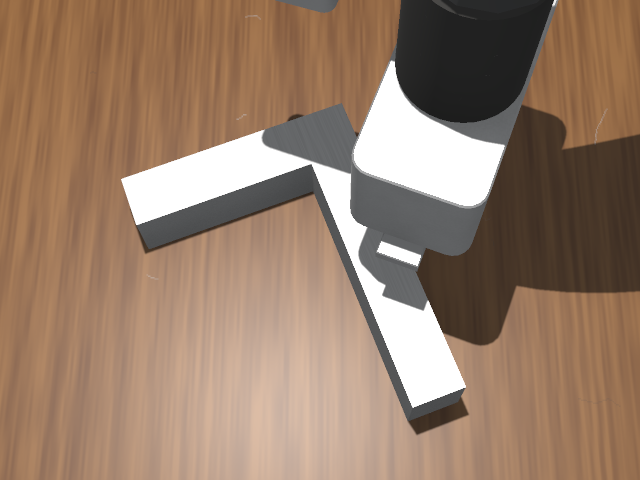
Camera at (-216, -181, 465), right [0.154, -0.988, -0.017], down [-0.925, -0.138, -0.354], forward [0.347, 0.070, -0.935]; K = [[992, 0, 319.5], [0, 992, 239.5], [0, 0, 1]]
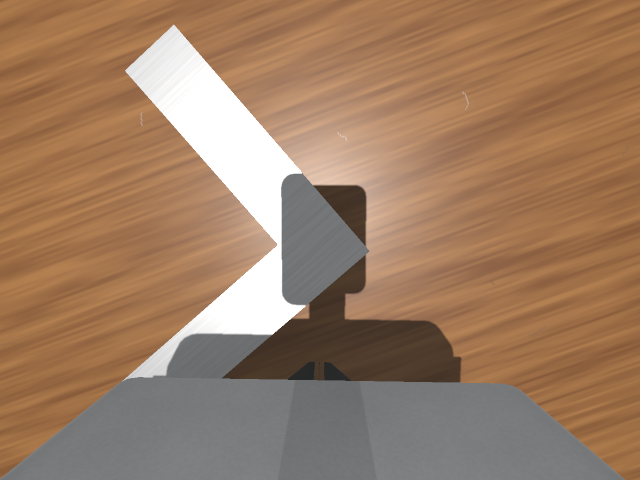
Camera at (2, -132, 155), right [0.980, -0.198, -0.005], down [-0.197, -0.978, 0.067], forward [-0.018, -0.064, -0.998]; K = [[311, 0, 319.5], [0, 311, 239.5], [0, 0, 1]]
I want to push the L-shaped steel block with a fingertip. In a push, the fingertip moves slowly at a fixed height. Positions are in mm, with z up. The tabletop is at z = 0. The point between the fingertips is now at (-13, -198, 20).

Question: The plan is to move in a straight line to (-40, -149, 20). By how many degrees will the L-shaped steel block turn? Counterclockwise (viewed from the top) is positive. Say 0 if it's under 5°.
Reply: 0

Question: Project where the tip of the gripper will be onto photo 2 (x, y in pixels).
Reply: (235, 275)

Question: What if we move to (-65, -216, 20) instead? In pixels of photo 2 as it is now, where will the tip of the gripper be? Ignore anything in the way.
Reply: (215, 428)

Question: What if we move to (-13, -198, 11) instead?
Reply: (319, 361)
